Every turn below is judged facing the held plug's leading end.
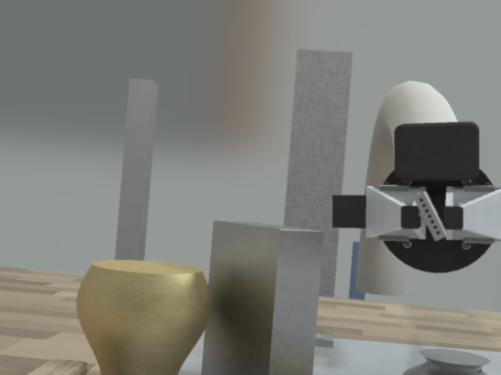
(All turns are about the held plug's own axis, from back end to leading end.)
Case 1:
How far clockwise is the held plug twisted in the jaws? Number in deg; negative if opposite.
-27
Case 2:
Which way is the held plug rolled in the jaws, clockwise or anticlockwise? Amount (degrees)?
27 deg anticlockwise
